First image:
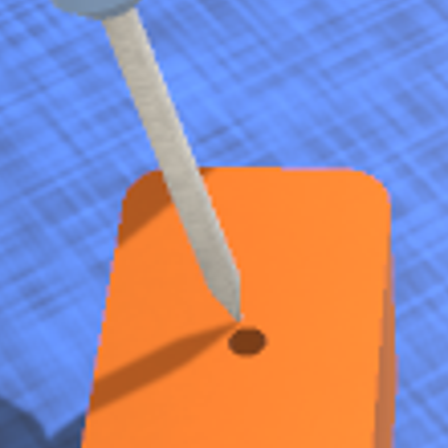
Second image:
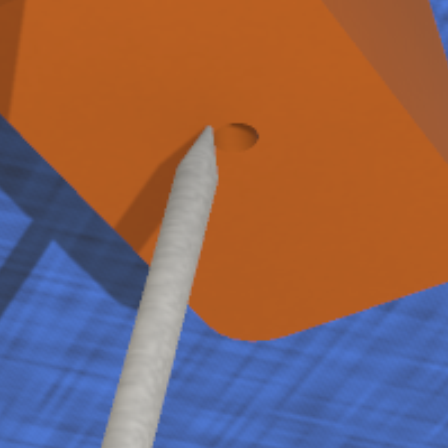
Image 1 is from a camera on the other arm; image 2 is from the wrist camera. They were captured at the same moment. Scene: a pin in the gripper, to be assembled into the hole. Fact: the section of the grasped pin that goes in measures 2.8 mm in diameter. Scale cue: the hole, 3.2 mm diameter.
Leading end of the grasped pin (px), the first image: (239, 320)
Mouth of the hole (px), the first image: (247, 342)
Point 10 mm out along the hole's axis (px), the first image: (239, 263)
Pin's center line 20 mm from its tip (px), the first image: (165, 133)
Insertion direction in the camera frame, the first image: [-0.02, 0.72, 0.70]
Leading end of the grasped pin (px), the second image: (209, 128)
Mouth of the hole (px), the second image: (235, 138)
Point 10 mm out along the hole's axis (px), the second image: (255, 260)
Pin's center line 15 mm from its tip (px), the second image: (163, 306)
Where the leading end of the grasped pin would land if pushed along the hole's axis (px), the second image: (209, 125)
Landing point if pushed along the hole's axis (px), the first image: (239, 322)
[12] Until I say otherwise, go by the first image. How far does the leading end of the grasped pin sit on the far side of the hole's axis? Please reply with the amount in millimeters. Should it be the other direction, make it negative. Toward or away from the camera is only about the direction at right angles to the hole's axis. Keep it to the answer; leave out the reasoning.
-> 2.3
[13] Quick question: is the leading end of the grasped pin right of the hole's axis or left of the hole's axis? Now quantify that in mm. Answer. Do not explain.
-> 0.5 mm left
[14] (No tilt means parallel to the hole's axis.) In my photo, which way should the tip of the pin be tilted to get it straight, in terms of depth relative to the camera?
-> Away from the camera
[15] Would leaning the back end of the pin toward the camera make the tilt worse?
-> No
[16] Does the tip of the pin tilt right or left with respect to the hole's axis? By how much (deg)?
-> 13° right
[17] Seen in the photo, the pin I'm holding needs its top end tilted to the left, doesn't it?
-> No
